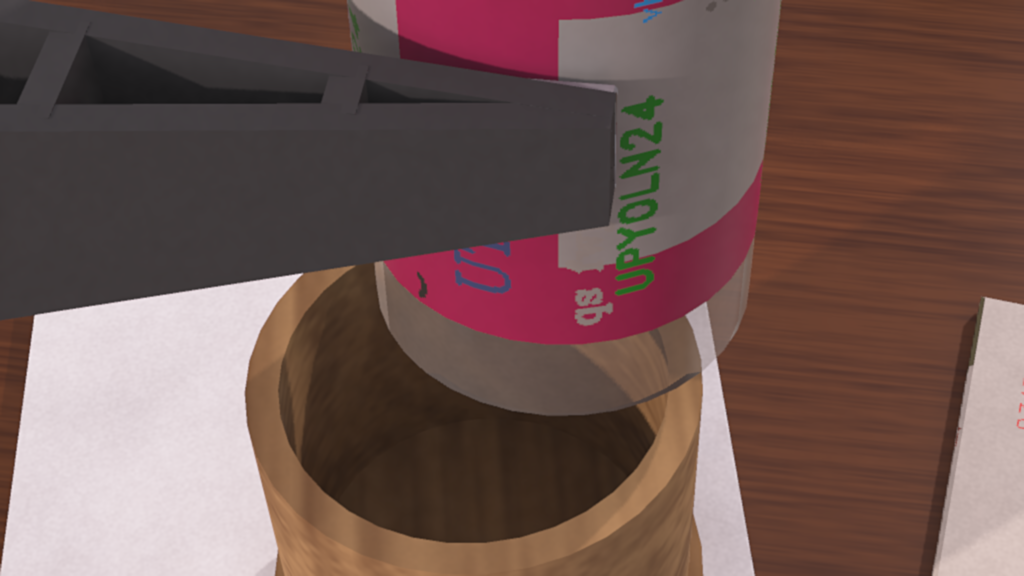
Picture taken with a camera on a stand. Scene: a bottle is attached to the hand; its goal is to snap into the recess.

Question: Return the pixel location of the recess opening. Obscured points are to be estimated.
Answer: (473, 375)

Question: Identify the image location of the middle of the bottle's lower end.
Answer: (562, 285)

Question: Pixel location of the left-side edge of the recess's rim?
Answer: (278, 385)

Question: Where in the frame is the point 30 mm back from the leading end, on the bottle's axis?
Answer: (563, 81)

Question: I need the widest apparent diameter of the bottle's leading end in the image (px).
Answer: 333 px

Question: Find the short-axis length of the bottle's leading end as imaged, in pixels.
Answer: 239 px

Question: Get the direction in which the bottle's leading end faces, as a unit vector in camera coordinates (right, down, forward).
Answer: [0.02, 0.69, 0.72]

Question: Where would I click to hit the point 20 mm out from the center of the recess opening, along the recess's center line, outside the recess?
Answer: (464, 263)

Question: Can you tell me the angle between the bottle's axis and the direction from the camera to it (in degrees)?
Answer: 44°

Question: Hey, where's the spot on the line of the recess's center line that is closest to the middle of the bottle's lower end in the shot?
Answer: (469, 333)

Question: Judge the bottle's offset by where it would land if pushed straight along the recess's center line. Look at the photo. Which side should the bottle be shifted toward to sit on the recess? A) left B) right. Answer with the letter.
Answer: A

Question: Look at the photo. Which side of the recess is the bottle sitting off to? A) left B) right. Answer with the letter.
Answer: B

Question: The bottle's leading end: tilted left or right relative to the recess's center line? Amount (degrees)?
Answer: left, 1°

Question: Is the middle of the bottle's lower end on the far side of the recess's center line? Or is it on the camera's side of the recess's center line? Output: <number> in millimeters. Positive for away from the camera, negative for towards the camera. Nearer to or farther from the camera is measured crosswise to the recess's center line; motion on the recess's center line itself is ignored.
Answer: +6.3

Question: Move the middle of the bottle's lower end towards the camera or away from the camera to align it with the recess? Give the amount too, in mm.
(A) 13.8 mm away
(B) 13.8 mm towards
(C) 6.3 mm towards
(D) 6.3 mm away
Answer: C

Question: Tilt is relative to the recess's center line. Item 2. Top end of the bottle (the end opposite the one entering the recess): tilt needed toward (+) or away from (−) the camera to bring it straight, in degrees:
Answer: 4°

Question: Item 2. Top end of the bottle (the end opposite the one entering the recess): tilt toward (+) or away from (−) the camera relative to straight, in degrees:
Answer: -4°

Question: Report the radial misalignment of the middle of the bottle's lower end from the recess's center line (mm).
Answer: 12.5 mm
